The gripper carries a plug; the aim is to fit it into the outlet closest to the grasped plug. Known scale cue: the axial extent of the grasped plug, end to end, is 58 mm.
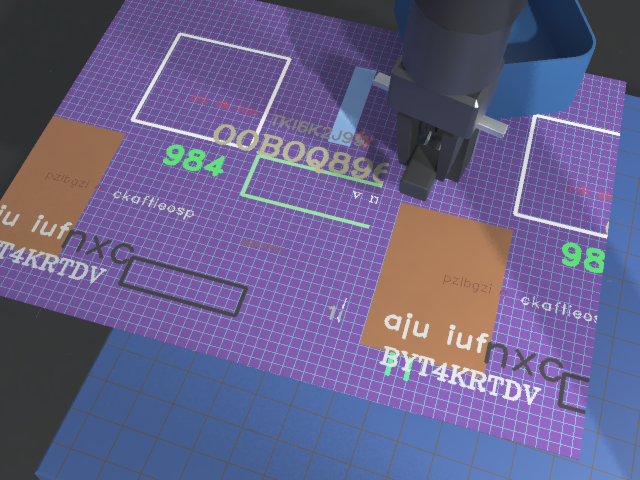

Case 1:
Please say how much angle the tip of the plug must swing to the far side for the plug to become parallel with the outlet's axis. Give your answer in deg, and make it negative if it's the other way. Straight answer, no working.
7
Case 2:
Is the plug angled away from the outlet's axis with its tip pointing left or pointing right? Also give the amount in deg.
left, 6 degrees
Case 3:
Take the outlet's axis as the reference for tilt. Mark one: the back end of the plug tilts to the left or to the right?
right
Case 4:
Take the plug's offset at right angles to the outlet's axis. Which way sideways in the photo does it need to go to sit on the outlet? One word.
right
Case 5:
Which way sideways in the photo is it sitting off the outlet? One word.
left
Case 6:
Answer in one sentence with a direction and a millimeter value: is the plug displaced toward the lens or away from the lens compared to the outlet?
It is displaced 3.9 mm away from the lens.
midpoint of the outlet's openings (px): (442, 132)
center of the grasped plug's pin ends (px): (437, 135)
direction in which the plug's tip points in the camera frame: [0.40, -0.83, 0.39]
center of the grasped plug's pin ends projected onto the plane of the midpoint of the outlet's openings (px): (438, 133)
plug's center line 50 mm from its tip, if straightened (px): (413, 177)
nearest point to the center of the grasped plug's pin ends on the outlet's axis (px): (441, 134)
